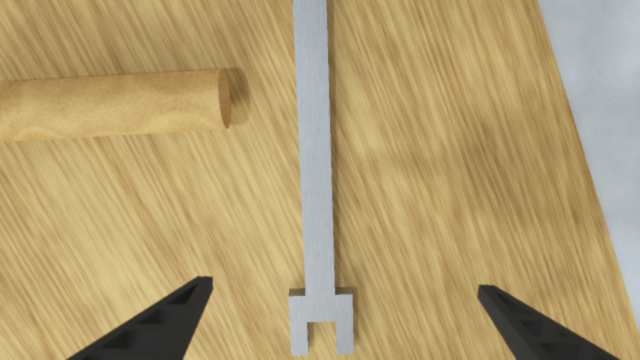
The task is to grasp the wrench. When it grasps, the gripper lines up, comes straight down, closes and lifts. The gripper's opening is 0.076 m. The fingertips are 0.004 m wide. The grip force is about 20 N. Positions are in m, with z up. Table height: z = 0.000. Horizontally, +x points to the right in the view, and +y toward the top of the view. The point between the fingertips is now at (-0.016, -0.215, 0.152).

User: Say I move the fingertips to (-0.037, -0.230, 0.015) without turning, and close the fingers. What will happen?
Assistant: The fingers miss it, and close on air.
